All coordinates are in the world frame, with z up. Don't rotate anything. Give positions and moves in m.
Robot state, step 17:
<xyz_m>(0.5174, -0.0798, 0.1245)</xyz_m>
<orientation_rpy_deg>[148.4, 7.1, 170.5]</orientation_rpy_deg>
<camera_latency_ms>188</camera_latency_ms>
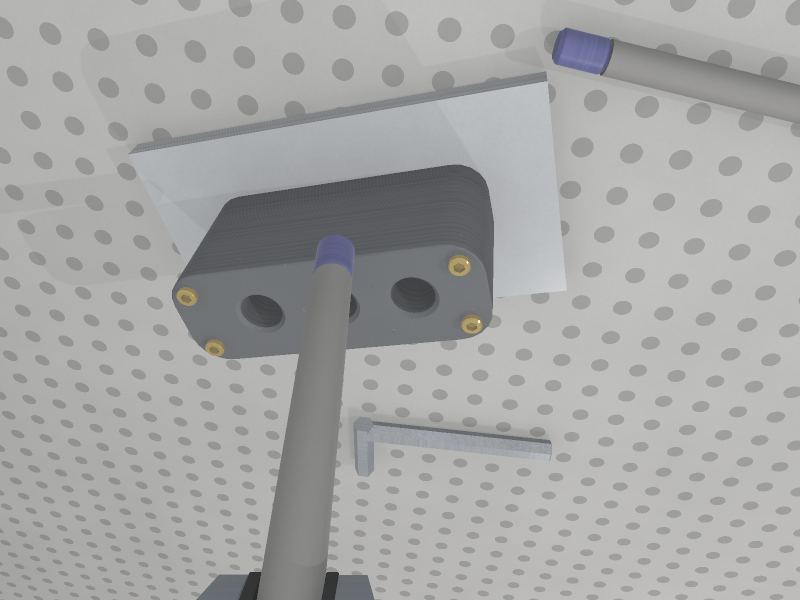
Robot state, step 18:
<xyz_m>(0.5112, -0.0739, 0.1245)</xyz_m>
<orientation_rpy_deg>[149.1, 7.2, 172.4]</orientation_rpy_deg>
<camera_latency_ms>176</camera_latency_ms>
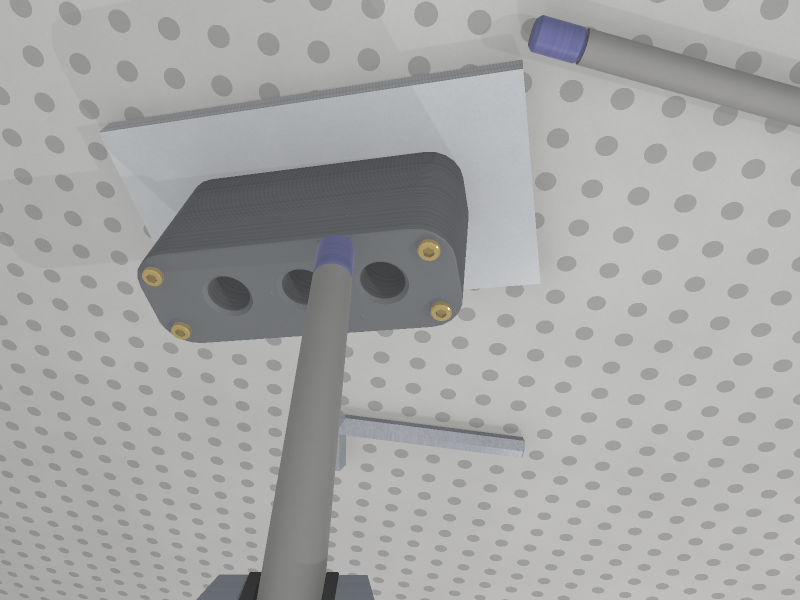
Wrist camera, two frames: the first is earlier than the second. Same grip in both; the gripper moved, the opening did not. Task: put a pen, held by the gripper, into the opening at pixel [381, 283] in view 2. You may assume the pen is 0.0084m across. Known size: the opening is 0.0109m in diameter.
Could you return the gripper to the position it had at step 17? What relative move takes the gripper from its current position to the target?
(0.0062, -0.0059, 0.0000)
